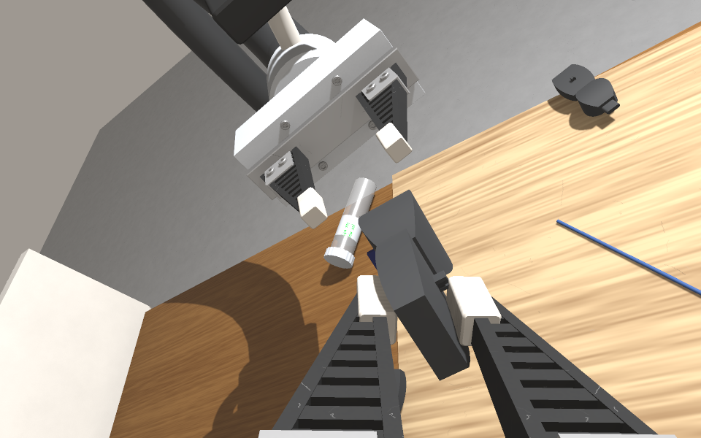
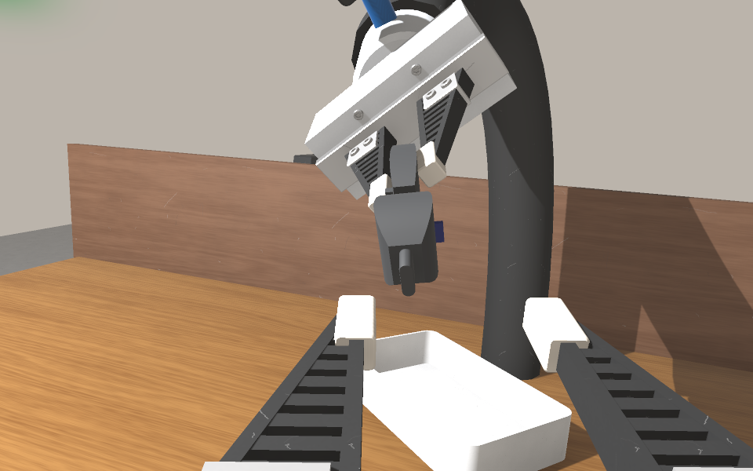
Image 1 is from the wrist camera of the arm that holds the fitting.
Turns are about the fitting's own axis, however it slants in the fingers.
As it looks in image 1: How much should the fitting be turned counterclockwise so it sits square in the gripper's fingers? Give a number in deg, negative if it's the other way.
-32
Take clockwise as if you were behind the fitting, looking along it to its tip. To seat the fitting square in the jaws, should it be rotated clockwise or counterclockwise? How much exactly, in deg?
clockwise, 32°
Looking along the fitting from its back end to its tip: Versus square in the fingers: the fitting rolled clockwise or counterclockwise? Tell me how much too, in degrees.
counterclockwise, 32°
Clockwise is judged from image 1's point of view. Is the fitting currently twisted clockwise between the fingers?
no
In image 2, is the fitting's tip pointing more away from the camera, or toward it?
toward
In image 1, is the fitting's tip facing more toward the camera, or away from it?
away
